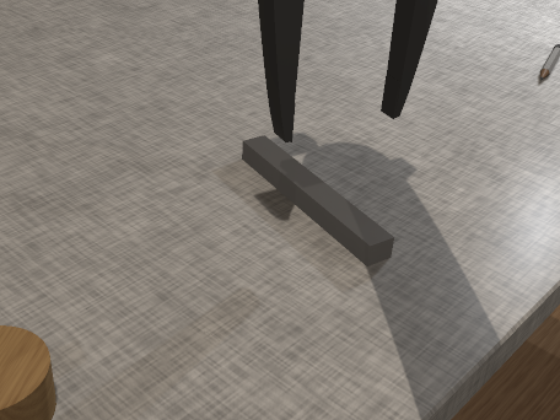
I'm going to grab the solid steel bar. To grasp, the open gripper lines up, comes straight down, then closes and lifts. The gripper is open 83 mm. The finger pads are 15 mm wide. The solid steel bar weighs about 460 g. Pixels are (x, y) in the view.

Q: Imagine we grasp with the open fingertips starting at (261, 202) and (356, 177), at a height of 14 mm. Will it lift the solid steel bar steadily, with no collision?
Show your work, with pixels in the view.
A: Way in: clear.
The fingers overlap it by 3 mm from their tips.
Width at the pads: 21 mm
Once gripped, the pads press on it head-on.
Weight: about 460 g
Center of mass: (310, 194), 1 mm horizontally from the middle of where it's gripped
The pads can hold that.
Answer: Yes.
